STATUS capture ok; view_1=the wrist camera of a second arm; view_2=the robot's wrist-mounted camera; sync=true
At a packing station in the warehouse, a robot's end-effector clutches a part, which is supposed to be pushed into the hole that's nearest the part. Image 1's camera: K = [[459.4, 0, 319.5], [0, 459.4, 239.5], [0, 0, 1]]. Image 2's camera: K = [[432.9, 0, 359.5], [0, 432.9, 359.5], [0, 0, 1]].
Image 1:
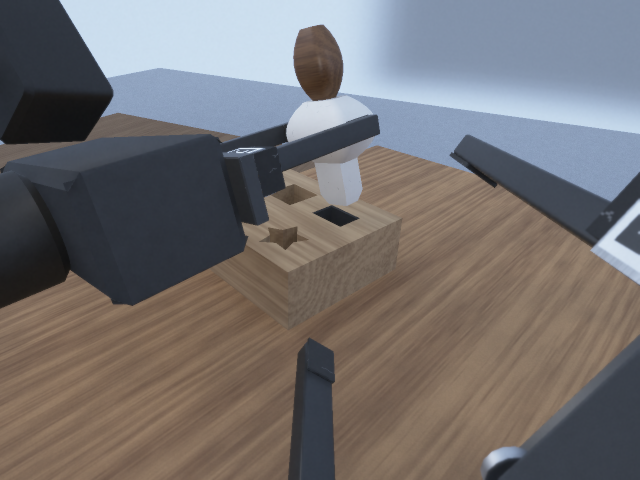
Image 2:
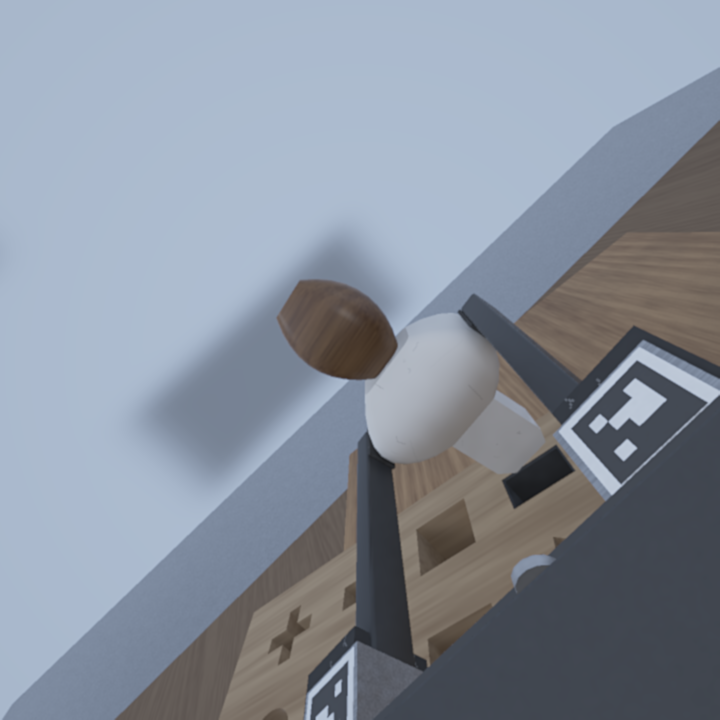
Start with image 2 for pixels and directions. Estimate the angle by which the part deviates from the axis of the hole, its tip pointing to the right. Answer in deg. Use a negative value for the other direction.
15
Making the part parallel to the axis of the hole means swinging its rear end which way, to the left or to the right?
Right
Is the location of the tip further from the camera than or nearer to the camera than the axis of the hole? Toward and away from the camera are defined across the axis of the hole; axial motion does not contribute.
Further
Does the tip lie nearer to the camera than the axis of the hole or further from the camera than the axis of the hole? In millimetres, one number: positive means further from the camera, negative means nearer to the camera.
2.0
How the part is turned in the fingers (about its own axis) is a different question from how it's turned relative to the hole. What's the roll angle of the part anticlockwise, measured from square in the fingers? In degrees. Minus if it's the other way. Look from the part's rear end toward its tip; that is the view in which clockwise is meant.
0
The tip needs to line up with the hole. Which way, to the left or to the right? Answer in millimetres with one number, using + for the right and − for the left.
-3.3
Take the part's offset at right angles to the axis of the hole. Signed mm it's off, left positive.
-3.3 mm
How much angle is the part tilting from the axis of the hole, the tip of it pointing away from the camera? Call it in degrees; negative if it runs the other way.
2
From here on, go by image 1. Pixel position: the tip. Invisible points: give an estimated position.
(343, 202)
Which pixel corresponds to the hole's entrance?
(335, 215)
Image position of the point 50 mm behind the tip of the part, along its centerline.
(327, 115)
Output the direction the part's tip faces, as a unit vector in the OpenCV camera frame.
[0.19, 0.91, 0.36]
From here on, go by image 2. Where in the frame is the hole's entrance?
(535, 475)
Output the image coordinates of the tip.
(525, 449)
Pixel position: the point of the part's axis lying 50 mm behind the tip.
(407, 374)
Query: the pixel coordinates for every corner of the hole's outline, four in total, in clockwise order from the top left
(503, 480), (555, 446), (572, 470), (515, 506)
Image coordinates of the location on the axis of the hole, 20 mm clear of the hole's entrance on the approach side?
(501, 435)
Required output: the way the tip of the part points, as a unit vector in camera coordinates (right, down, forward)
[0.83, 0.52, 0.20]
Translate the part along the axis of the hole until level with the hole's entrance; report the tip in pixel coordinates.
(540, 467)
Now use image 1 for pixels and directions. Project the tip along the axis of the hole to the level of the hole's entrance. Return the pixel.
(342, 216)
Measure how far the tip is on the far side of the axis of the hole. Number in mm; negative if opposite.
-0.3
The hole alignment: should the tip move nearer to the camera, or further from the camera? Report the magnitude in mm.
Further, 0.3 mm
